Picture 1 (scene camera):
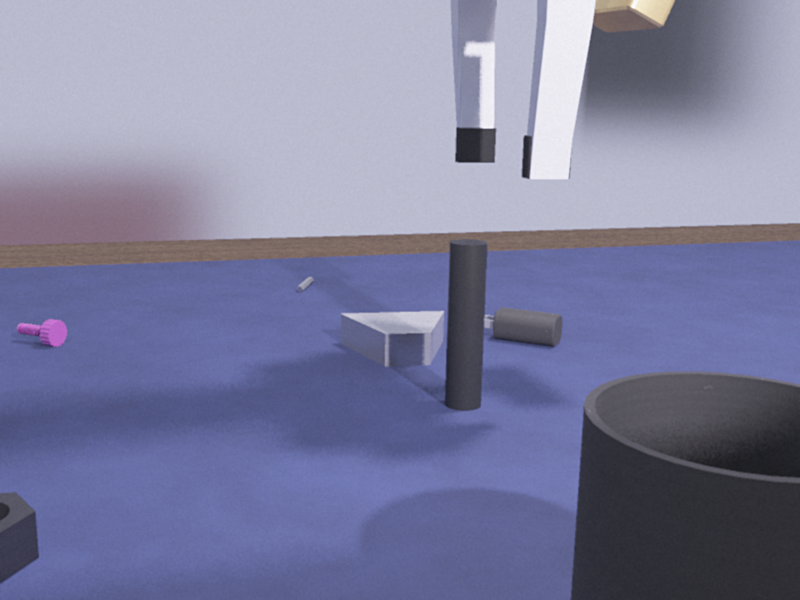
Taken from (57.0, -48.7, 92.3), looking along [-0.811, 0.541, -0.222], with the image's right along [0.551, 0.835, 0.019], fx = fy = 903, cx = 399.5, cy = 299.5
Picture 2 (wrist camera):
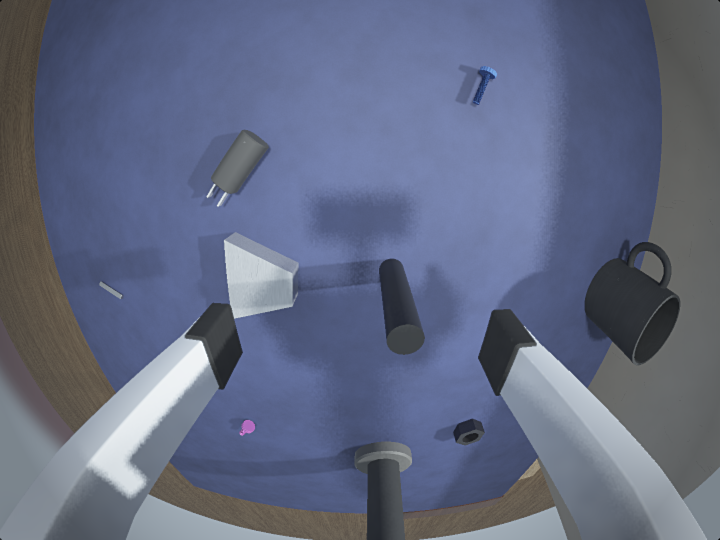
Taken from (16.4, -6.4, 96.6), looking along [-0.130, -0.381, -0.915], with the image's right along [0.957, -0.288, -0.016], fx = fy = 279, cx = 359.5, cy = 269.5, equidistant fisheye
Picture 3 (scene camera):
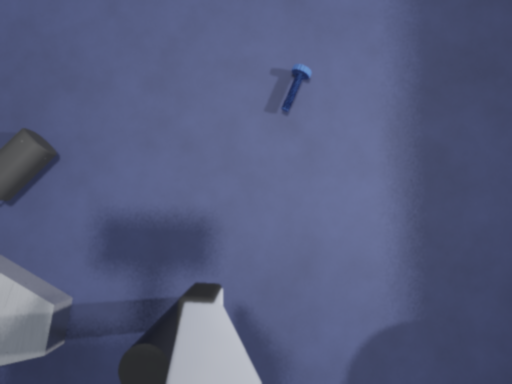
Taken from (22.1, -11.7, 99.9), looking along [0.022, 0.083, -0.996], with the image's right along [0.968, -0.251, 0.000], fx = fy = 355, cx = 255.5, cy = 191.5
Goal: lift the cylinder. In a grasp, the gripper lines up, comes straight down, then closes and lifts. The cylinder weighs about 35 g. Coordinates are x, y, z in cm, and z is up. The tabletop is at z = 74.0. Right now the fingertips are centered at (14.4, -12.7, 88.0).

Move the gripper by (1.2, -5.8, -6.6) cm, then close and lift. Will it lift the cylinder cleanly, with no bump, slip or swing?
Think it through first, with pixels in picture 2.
Open fingertips: (328, 337) and (471, 337)
Their height above the table: 7.3 cm
Way in: clear.
The fingers overlap it by 2.7 cm from their tips.
They only catch its edge, so the first finger pushes it aside.
Answer: No

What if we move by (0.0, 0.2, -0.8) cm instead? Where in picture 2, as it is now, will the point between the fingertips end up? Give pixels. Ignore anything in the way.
(359, 321)

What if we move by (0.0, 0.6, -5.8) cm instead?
(359, 265)
